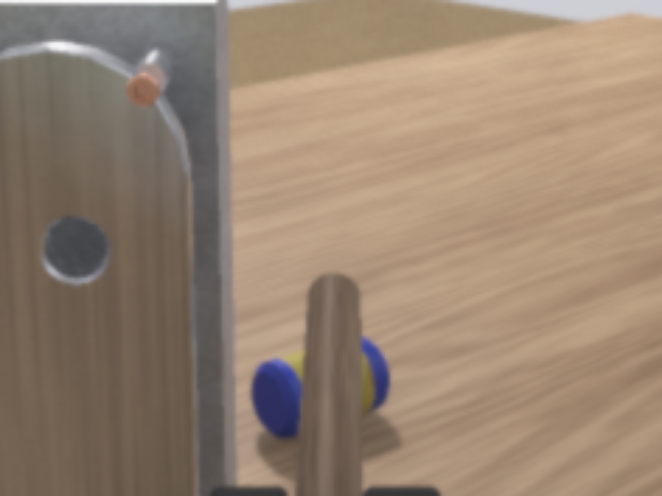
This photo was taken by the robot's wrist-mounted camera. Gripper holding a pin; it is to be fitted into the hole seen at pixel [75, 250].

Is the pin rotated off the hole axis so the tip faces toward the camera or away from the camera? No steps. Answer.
Toward
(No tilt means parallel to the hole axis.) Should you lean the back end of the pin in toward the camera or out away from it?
toward
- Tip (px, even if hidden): (334, 294)
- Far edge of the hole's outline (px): (68, 278)
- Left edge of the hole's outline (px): (44, 242)
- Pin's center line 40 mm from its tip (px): (329, 473)
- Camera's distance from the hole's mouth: 19.9 cm
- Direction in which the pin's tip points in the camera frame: [0.02, -0.38, 0.92]
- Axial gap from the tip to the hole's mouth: 11 mm
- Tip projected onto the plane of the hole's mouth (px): (333, 265)
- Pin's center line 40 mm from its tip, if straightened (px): (336, 433)
